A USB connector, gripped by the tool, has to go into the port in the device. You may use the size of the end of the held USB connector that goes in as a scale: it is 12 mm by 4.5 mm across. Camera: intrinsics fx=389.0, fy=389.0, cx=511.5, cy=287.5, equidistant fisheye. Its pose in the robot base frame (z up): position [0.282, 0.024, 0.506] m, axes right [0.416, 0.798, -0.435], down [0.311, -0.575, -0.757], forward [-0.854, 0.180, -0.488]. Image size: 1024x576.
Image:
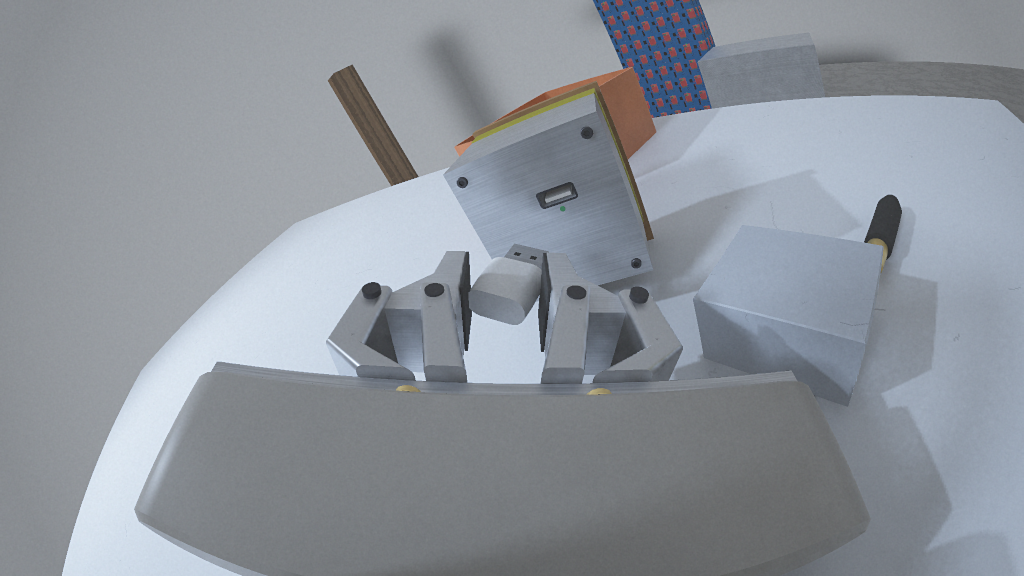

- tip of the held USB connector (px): (531, 252)
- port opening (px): (556, 195)
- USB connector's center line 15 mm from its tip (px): (514, 278)
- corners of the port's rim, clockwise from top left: (537, 195), (570, 183), (576, 196), (543, 207)
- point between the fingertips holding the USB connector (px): (505, 284)
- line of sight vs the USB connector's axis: 37°
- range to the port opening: 13.7 cm
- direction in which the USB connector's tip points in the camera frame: [0.37, -0.57, 0.73]
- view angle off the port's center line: 24°
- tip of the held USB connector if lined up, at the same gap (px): (551, 221)
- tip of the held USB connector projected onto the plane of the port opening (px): (538, 224)
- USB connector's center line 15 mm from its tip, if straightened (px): (524, 280)
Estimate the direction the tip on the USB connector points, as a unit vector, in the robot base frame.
[-0.65, 0.75, -0.09]
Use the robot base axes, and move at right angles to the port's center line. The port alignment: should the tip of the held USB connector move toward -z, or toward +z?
+z
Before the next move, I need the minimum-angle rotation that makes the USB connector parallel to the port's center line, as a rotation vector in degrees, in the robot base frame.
[3, 4, 10]
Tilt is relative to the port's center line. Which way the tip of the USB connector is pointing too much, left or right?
It points too much to the right.
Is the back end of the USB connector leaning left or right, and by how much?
Left, 11°
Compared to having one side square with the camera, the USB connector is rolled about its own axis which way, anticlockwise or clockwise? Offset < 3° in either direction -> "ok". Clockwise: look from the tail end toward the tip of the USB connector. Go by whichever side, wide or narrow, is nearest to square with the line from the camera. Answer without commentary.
anticlockwise
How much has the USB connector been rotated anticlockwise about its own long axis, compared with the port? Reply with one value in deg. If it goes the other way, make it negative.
-28
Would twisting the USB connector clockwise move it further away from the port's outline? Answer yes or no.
Yes
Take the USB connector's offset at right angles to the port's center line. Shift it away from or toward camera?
Toward
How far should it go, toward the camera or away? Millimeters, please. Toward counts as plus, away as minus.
+13 mm
